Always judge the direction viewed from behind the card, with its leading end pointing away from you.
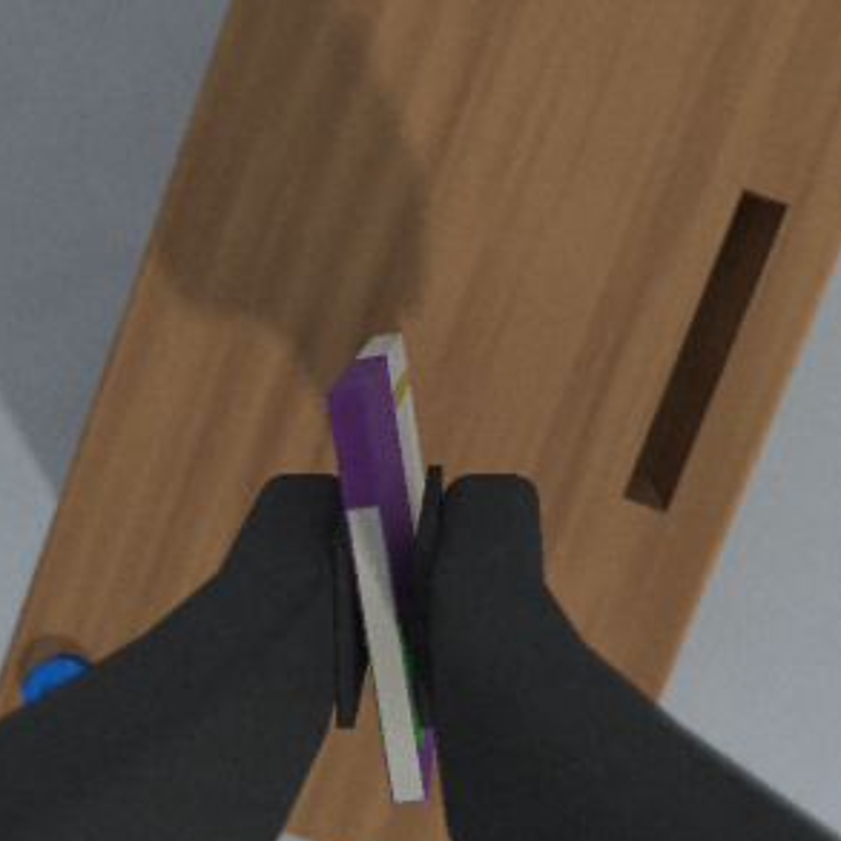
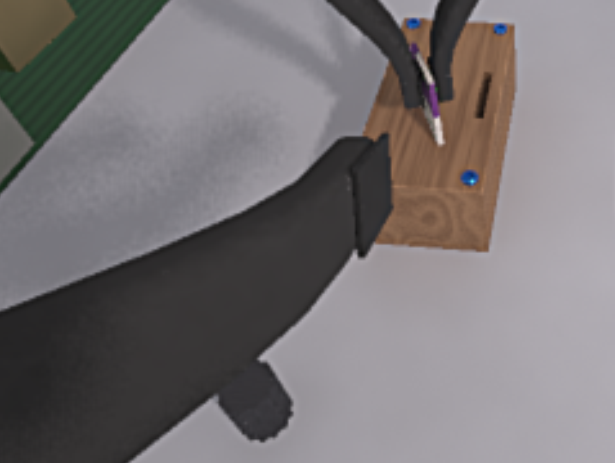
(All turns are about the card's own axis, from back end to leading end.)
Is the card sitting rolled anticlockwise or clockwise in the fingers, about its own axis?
Anticlockwise
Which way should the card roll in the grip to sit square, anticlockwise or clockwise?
Clockwise
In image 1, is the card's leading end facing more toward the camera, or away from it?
Away
